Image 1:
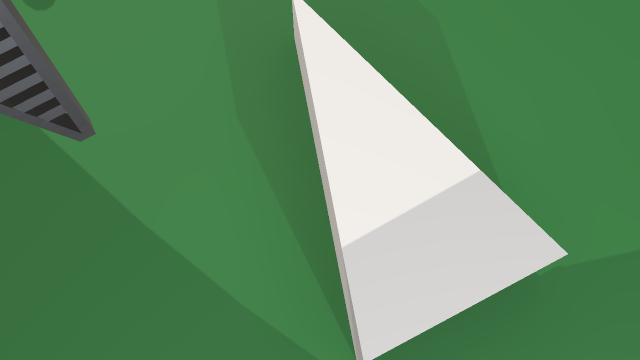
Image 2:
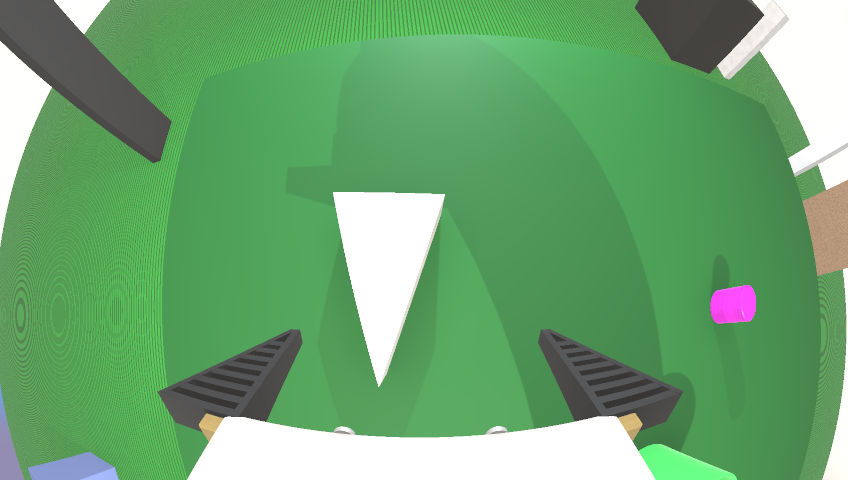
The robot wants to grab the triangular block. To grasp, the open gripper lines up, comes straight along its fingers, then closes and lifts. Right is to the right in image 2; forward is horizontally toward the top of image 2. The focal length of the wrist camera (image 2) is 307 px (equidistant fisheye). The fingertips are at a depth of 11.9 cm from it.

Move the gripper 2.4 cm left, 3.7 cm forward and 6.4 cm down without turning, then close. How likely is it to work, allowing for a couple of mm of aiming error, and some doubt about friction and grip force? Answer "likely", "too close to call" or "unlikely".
too close to call
